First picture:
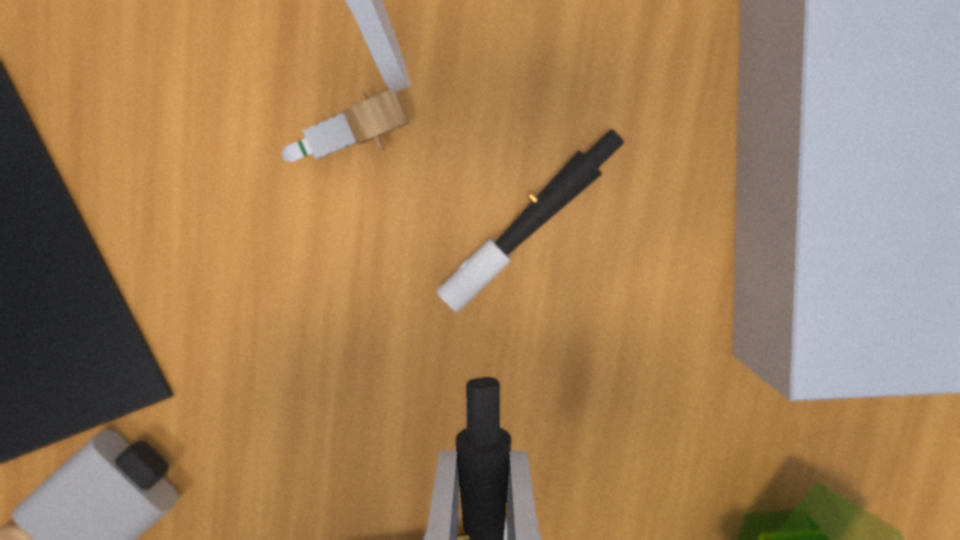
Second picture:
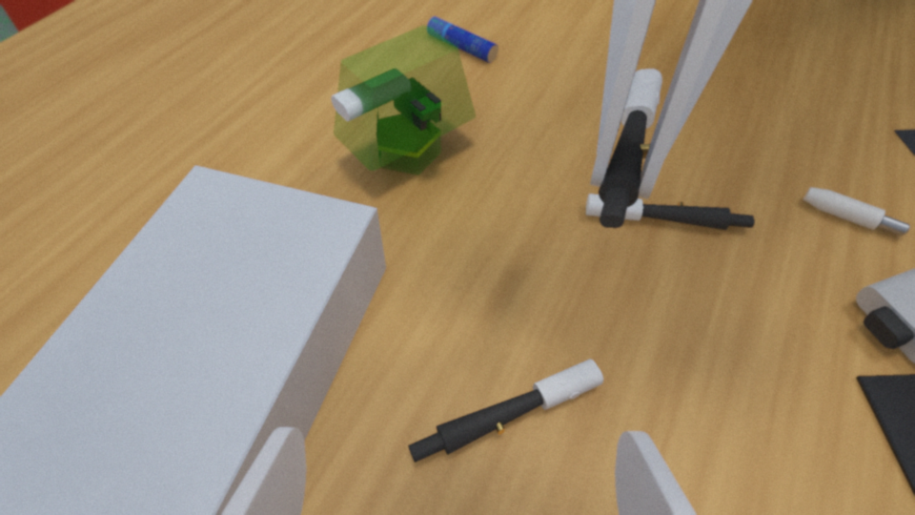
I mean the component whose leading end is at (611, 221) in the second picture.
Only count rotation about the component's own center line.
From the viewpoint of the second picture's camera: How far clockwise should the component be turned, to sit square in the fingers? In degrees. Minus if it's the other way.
18
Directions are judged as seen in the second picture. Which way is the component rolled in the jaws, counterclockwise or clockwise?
Counterclockwise
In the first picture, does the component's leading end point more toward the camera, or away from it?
Toward
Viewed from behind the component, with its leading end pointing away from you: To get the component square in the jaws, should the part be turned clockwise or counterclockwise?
Counterclockwise
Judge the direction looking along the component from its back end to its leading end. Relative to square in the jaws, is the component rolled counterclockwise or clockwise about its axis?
Clockwise
